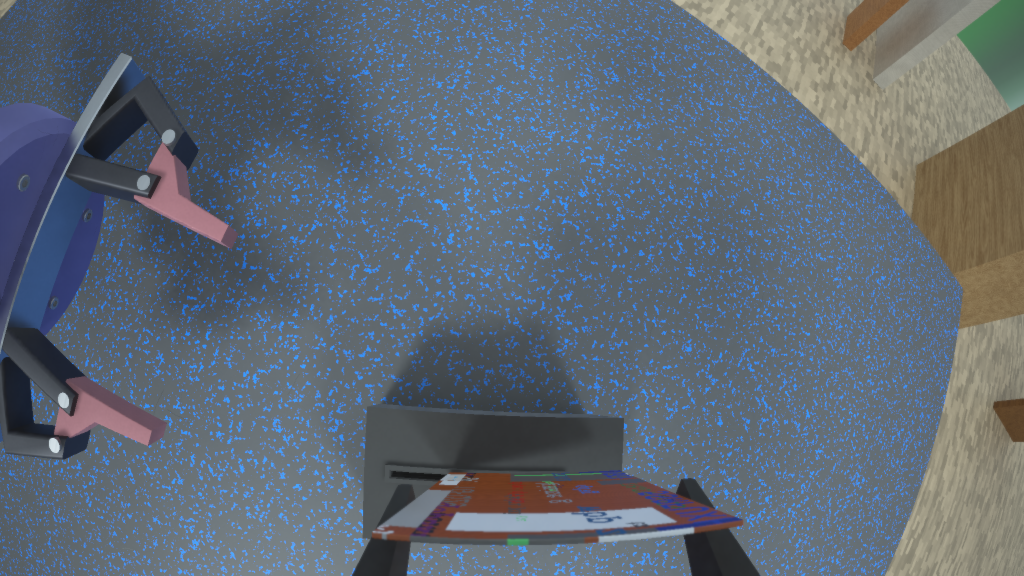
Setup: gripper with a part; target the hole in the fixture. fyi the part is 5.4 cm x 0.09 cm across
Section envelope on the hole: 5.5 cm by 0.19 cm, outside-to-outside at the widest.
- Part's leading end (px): (535, 474)
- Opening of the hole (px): (477, 478)
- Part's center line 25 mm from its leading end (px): (540, 484)
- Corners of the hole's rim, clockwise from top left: (392, 471), (559, 477), (558, 482), (392, 477)
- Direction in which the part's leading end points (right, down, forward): [0.00, 0.28, 0.96]
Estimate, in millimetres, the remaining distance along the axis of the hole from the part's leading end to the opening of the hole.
Unclear when looking along the axis: about 2 to 19 mm. A look from the side would settle it.
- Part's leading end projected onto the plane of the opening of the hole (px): (532, 472)
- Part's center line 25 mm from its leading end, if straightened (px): (556, 489)
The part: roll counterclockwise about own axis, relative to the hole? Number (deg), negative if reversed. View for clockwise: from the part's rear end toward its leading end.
+2
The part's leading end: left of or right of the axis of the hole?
Right
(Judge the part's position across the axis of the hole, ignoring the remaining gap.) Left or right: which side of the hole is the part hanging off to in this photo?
right
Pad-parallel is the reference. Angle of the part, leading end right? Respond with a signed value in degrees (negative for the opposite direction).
0
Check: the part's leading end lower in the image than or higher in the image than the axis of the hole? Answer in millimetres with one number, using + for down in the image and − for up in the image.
-1.9
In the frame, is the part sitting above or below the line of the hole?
Above
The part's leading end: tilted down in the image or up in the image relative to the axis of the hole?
Down
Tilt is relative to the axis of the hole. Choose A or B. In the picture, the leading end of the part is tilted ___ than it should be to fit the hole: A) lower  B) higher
A
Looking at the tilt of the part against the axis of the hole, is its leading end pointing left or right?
Right
